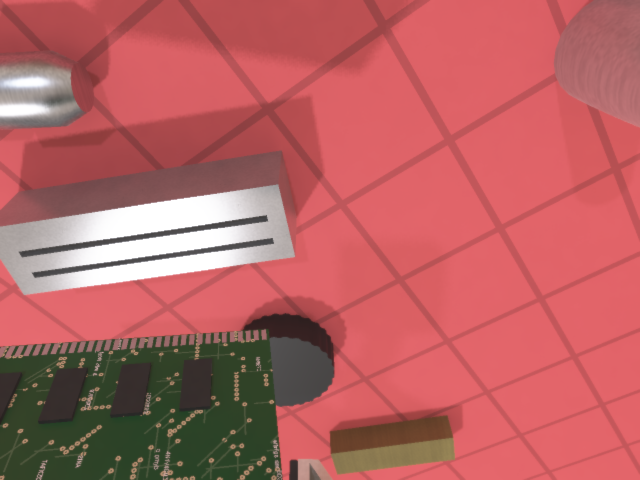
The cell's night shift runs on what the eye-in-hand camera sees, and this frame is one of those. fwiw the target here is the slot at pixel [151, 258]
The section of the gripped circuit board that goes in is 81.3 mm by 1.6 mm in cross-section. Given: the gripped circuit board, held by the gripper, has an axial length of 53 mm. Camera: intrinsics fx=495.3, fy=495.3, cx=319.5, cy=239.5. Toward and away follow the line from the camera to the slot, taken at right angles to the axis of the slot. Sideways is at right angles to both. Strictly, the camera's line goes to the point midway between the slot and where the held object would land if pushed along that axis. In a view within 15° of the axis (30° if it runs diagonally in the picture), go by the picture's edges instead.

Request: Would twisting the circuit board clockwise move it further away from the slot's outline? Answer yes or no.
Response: Yes
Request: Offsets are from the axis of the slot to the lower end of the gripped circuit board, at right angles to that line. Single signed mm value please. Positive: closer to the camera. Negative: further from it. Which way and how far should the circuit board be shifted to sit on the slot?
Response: -6.4
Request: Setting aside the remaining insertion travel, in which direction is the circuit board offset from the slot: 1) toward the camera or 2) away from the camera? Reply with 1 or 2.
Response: 1
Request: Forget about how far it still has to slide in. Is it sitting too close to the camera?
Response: Yes
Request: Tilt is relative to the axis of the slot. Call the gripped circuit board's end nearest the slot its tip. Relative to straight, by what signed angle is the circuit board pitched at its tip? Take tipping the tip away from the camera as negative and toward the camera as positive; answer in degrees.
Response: -4.9°
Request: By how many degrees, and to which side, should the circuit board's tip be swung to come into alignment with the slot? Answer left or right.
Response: 6.0 degrees, right
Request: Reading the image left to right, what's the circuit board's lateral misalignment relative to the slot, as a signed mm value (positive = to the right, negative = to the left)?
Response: -2.3 mm
